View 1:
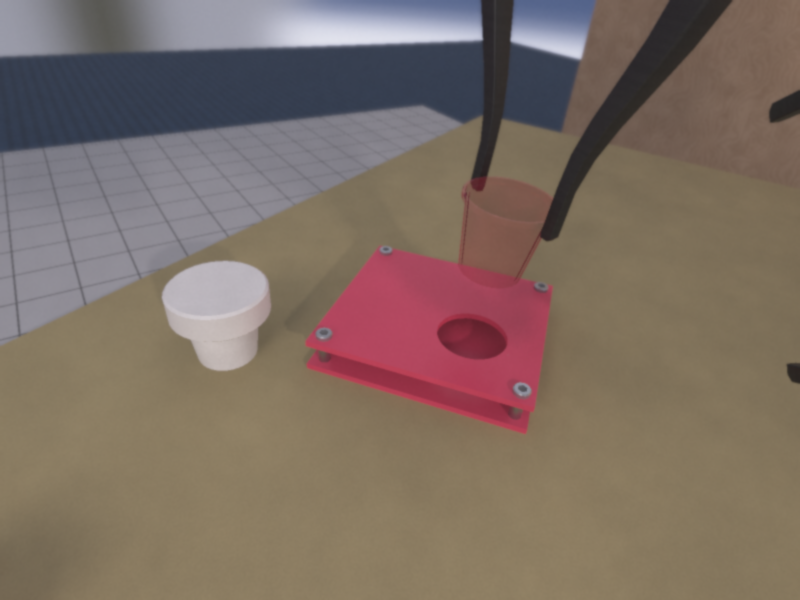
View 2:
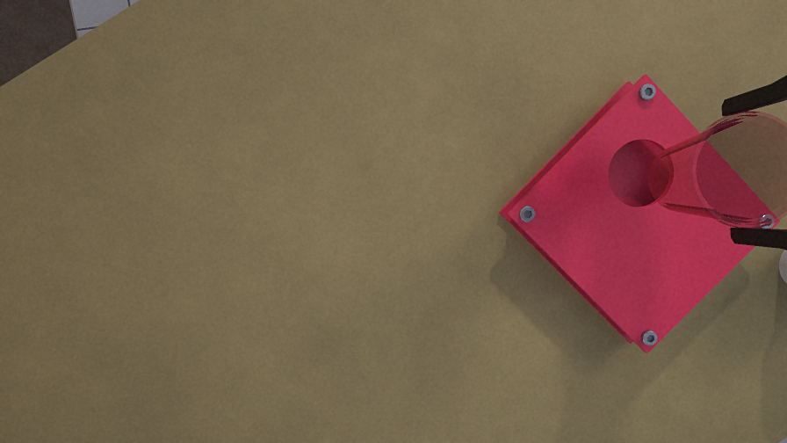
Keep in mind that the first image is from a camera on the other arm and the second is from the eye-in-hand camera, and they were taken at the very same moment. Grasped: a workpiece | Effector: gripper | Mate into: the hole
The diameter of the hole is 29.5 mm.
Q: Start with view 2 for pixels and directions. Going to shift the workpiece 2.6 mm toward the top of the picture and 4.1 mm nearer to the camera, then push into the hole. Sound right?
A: Not yet. That move goes the wrong way. Swing the workpiece's tail end 4° toward the bottom of the picture and 2° further from the camera, pivoting on its leading end. Move the workpiece 2.6 mm toward the top of the picture and 4.1 mm further from the camera. Then push it straight in.
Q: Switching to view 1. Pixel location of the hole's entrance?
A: (472, 335)
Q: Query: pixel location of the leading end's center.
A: (489, 269)
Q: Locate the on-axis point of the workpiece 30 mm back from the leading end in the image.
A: (510, 199)
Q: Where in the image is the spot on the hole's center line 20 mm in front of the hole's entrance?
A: (480, 296)
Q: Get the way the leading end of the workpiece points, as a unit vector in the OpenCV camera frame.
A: [-0.14, 0.78, 0.62]
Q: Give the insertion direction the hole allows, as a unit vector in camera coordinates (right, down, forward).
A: [-0.07, 0.81, 0.59]
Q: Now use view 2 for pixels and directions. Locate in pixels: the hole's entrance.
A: (641, 173)
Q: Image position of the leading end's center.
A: (681, 178)
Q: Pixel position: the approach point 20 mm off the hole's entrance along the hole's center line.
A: (673, 171)
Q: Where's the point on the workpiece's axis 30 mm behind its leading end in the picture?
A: (749, 169)
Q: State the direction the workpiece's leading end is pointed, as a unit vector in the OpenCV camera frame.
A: [0.00, -0.01, 1.00]
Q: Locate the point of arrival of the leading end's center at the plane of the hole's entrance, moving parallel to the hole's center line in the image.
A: (631, 179)
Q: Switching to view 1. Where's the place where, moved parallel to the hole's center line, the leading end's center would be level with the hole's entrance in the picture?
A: (476, 329)
